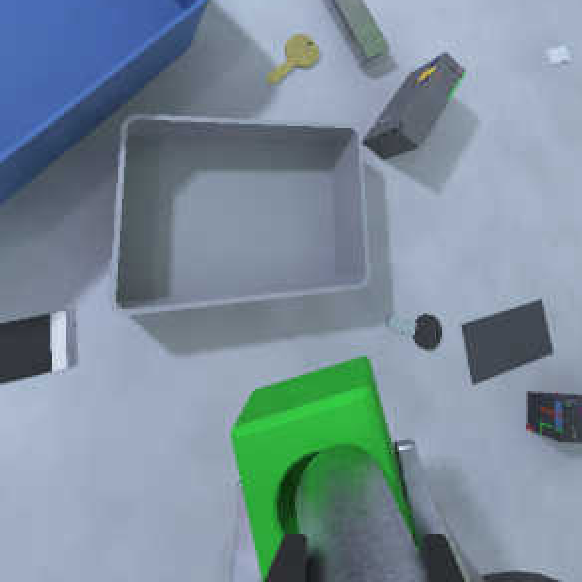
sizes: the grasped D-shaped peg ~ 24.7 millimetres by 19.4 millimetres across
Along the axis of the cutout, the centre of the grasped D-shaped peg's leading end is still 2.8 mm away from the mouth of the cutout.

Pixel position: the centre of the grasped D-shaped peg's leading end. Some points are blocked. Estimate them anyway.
(341,495)

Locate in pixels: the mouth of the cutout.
(323,507)

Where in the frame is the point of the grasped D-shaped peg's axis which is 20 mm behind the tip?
(353,541)

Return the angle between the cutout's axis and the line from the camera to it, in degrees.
29.3

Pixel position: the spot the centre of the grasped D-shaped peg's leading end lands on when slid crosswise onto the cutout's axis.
(323,513)

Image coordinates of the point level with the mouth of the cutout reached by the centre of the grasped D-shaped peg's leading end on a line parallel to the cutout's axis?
(341,489)

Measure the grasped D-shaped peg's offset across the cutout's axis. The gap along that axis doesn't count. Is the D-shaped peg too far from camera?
No

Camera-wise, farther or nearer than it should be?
Nearer

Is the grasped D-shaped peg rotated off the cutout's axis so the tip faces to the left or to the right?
Left

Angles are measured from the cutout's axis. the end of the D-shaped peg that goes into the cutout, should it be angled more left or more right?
right

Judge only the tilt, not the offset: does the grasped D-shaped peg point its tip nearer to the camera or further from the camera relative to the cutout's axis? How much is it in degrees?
4.0 deg further

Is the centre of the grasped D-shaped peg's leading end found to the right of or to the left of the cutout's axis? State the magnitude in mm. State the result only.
4.5 mm right

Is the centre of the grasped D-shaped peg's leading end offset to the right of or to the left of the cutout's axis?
Right

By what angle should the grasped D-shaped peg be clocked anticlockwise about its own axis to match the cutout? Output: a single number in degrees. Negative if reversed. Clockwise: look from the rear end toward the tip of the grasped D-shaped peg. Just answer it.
40.6

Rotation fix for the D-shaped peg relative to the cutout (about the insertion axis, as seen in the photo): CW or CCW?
CCW

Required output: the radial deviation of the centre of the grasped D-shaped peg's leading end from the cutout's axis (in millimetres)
6.5
